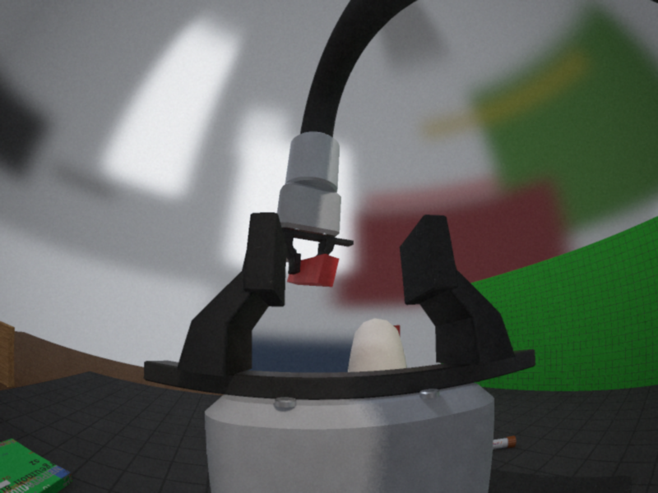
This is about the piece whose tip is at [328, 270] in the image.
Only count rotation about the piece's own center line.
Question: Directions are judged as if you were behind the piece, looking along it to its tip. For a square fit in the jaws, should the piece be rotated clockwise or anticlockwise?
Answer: Clockwise

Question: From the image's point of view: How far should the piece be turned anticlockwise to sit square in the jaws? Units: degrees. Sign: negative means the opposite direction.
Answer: 9
